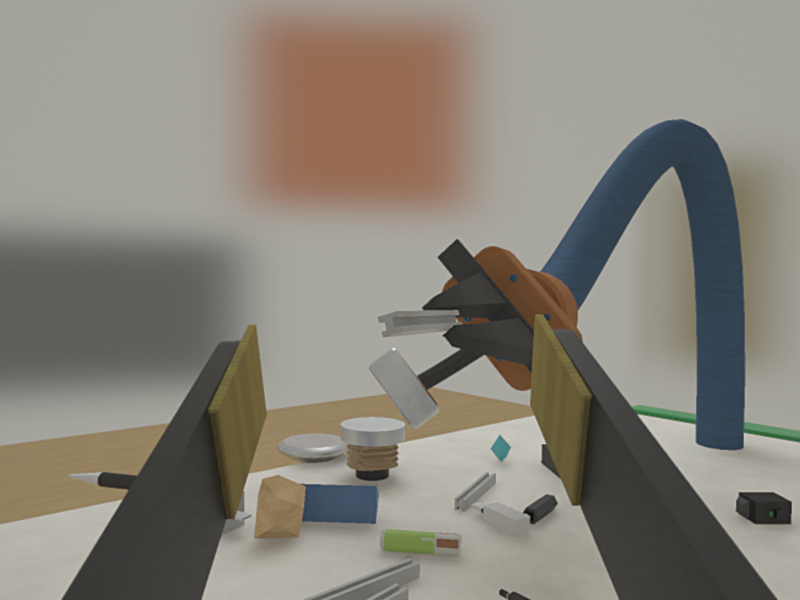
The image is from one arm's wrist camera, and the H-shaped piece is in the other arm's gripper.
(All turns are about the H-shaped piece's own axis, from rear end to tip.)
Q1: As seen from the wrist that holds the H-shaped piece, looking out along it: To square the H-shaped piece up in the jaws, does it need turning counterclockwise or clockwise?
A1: Clockwise
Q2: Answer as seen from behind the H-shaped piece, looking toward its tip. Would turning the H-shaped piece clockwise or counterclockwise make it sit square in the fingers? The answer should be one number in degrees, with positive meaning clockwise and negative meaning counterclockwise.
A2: 24
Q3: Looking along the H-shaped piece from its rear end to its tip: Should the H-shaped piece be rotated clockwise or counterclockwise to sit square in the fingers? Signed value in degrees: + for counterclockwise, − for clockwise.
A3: -24
